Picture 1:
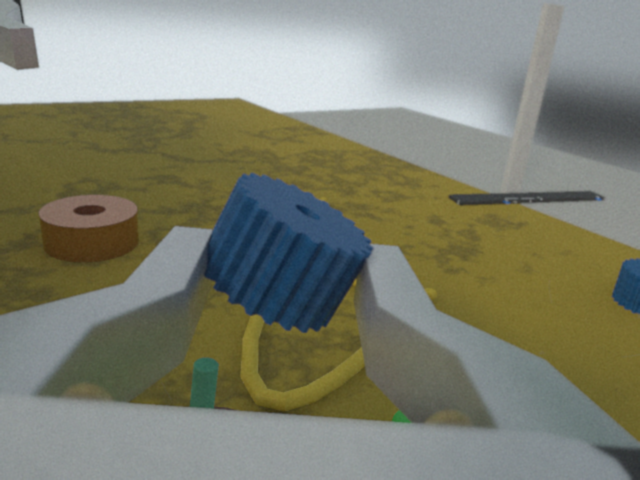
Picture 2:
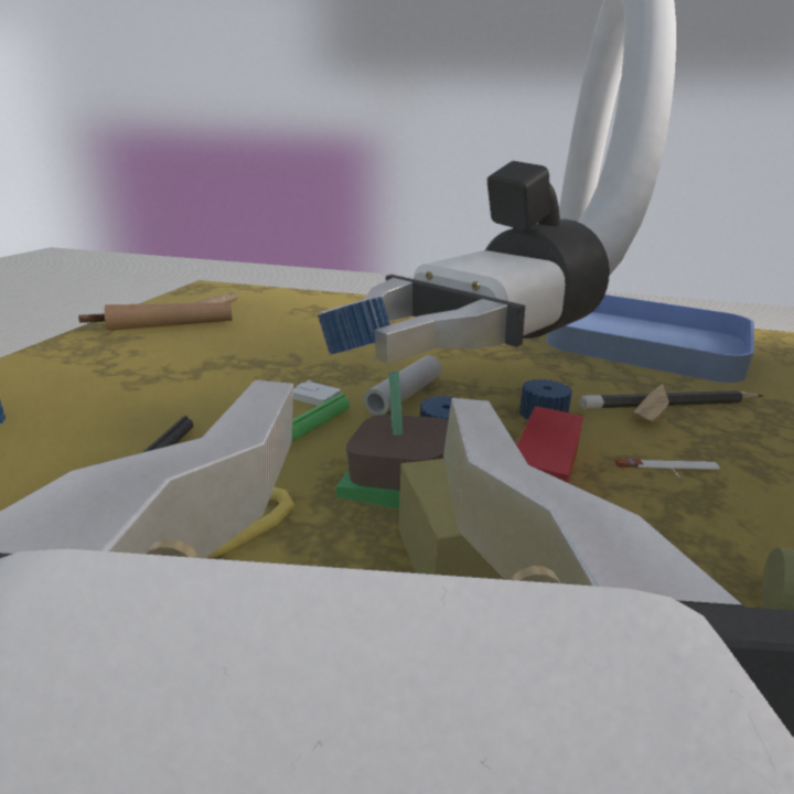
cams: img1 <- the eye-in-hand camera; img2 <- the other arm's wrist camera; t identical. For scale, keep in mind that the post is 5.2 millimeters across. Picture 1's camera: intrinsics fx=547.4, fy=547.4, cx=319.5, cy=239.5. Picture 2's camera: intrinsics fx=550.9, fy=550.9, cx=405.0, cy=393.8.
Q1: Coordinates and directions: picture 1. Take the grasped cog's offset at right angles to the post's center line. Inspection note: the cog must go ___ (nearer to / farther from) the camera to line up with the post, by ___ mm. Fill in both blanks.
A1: Nearer to, 10 mm
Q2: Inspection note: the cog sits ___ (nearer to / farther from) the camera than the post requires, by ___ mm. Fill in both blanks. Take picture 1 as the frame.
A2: Farther from, 10 mm
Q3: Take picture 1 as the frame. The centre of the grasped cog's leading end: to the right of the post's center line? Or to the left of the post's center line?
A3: Right
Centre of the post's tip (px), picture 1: [206, 363]
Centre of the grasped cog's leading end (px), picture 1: [266, 285]
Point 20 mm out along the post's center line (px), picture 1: [215, 278]
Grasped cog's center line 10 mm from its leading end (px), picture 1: [287, 248]
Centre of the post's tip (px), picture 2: [393, 372]
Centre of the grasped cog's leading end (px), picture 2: [361, 345]
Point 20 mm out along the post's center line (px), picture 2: [391, 333]
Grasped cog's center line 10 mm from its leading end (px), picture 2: [355, 325]
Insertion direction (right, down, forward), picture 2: [0.05, 0.92, 0.39]
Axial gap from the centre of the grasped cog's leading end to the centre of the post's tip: 15 mm
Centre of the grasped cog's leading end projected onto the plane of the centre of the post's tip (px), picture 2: [364, 374]
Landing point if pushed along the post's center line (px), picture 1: [258, 343]
